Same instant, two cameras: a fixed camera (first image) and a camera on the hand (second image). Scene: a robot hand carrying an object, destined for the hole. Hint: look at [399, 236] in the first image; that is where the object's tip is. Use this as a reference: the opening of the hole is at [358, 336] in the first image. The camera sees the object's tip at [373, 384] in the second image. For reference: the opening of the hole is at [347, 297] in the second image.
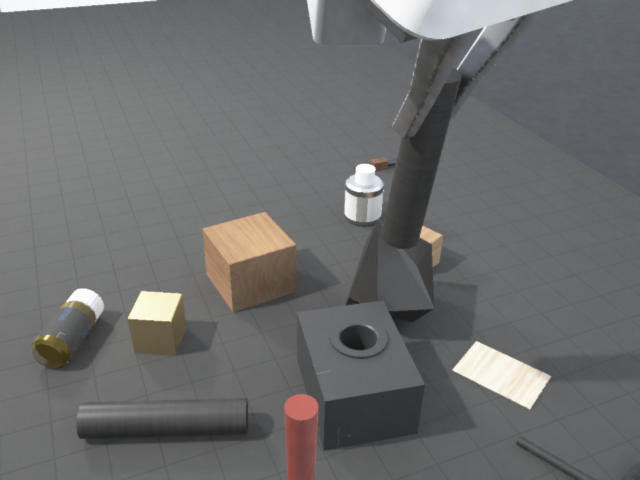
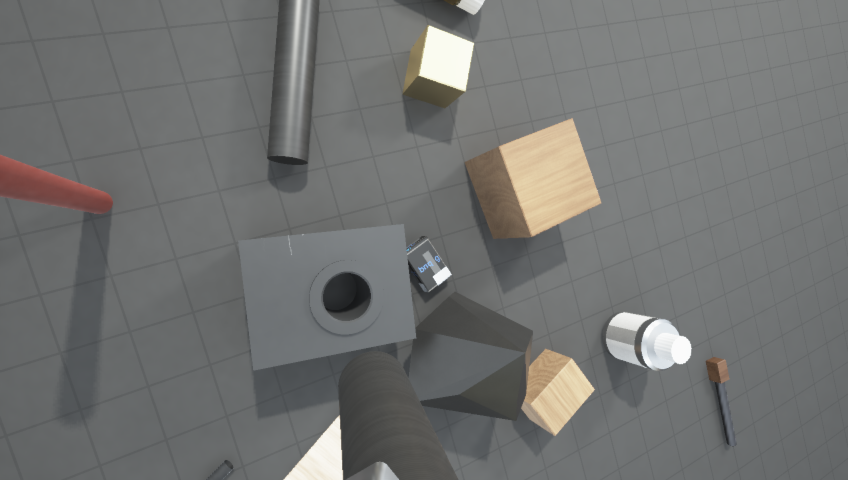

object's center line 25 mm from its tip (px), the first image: [408, 198]
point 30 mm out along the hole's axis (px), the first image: [361, 296]
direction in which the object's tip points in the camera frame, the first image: [-0.10, 0.76, 0.64]
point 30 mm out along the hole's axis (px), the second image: [360, 305]
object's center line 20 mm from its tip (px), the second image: [381, 416]
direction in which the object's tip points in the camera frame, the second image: [-0.22, -0.05, 0.97]
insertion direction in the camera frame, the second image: [-0.34, 0.02, 0.94]
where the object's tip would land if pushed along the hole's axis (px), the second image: [337, 336]
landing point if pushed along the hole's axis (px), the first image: [389, 339]
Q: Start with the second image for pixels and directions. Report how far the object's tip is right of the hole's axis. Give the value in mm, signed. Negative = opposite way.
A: -4.4
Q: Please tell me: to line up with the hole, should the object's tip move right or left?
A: right
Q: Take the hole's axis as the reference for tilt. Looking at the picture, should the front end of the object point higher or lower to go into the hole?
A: lower
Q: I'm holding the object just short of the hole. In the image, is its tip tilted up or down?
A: Up
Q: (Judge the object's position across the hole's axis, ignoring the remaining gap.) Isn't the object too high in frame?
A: No
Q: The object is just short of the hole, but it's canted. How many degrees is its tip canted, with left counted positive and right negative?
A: -6.9°
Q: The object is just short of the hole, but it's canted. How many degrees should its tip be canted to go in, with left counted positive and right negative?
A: +6.9°
